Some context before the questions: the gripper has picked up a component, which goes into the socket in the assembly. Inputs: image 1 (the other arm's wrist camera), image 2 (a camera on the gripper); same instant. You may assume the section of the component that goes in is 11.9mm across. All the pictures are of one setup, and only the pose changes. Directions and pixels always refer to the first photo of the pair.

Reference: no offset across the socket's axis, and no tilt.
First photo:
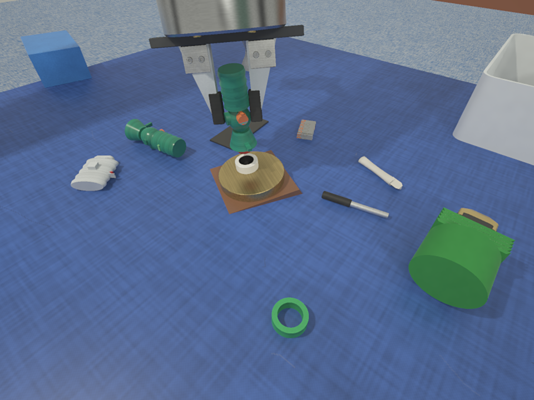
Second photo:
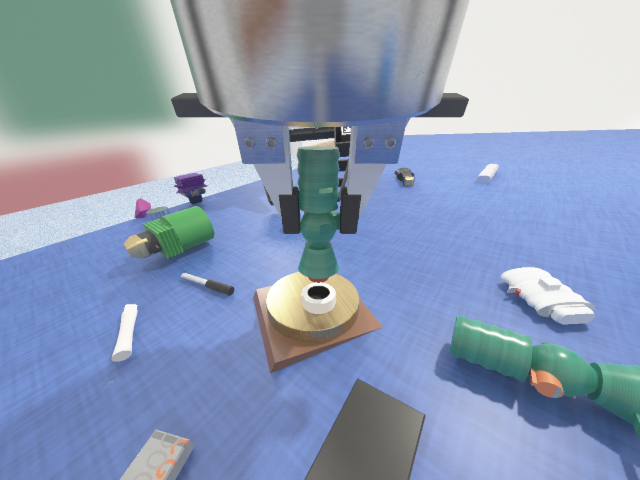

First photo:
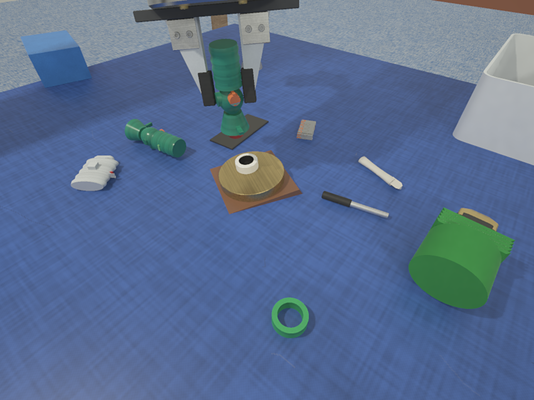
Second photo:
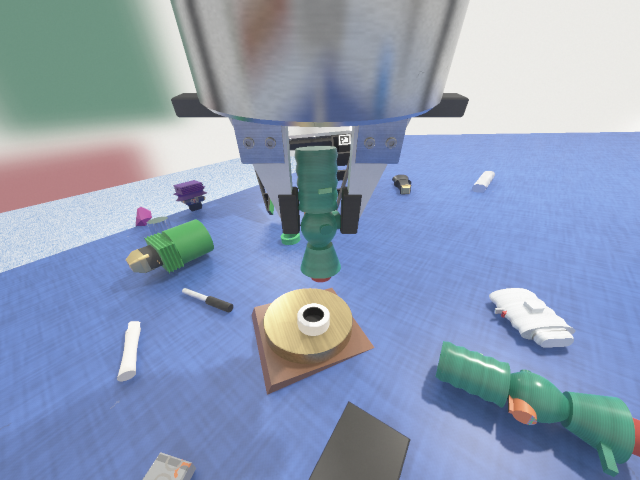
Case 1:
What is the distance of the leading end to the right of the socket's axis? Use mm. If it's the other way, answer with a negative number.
-5
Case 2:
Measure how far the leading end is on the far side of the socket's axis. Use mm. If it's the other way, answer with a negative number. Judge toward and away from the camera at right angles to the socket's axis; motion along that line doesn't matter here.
0

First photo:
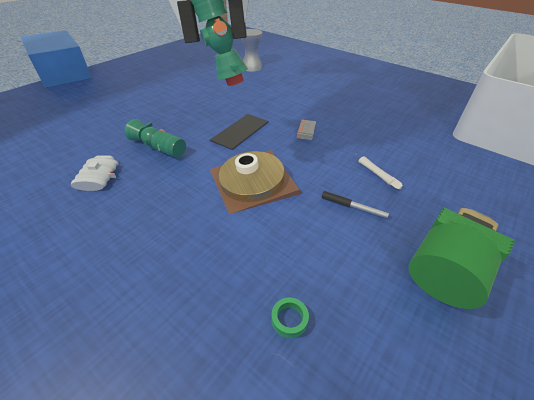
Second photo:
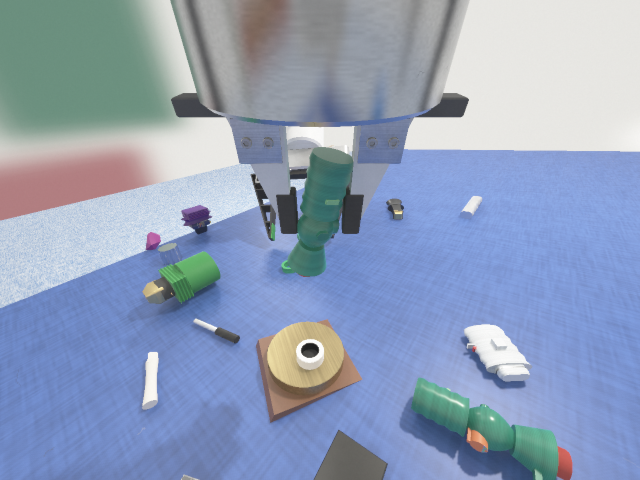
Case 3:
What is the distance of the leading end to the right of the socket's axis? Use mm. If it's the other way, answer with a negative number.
2
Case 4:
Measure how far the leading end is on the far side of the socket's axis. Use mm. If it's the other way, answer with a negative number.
1
